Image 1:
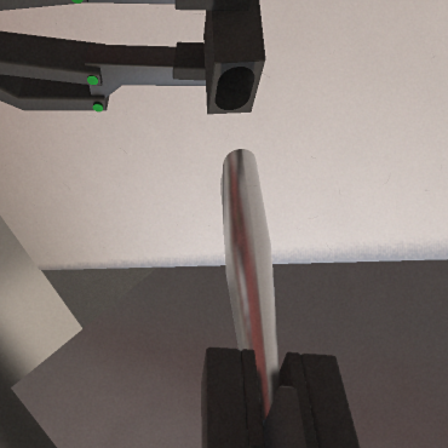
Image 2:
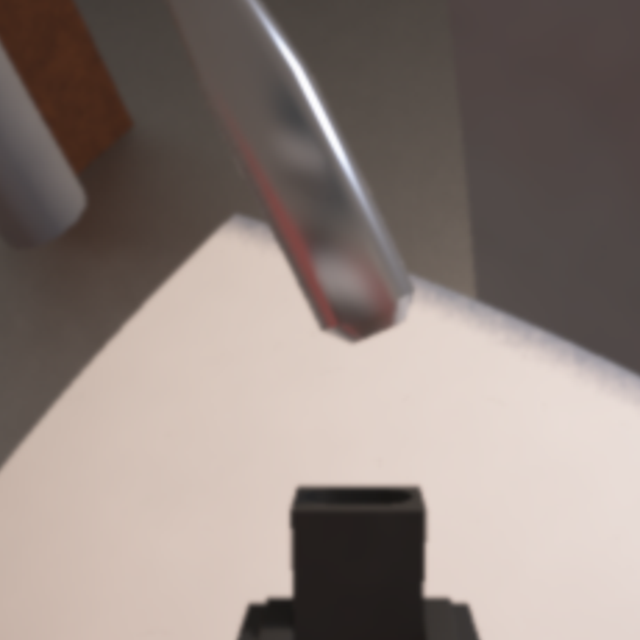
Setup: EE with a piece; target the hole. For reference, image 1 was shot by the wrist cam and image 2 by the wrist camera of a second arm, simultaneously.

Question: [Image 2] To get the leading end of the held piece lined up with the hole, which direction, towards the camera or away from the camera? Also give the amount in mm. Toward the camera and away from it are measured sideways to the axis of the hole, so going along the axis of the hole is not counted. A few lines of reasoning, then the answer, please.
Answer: Image 2: leading end at [377, 331], hole at [358, 495]
Image 1: leading end at [237, 167], hole at [234, 89]
Let g be the gap along the axis, d the offset away from image 2's camera, and s the offset to the right in image 2
s ≈ 3.1 mm
In image 2 it looks 27.0 mm out along the axis: 0.96 g + 0.26 d = 27.0
In image 1 it looks -0.9 mm across the axis (right is positive): 0.98 d - 0.22 s = -0.9
Solving: g = 28.2 mm, d = -0.2 mm
=> Away, 0.2 mm
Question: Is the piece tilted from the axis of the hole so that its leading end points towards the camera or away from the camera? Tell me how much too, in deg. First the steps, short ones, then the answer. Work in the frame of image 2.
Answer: If it were straight, the piece would be seen about 87° from end-on
It's seen about 83° from end-on
Its back end leans 87 - 83 = 4° towards the camera, so its leading end points away from the camera
=> Away, 4°
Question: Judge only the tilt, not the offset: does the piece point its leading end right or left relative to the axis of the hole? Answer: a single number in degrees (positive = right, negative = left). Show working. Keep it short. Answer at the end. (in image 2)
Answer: Leading end at [377, 331]
50 mm back along its center line: [243, 62]
If it were straight, that would be at [379, 38]
The difference has a component of 134.3 px left
At about 6.47 px/mm, that's 134.3 / 6.47 = 20.8 mm
Its back end leans asin(20.8 / 50) = 25° that way, so its leading end points right
=> 25
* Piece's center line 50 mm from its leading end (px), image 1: [249, 276]
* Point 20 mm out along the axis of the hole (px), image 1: [237, 139]
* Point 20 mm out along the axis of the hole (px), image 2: [358, 379]
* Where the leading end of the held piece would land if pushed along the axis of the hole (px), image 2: [376, 495]
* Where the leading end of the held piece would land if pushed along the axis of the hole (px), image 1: [232, 96]
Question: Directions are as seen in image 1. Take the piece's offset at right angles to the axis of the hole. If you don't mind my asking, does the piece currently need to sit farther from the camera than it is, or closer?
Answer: closer
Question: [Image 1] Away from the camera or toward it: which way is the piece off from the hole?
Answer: away
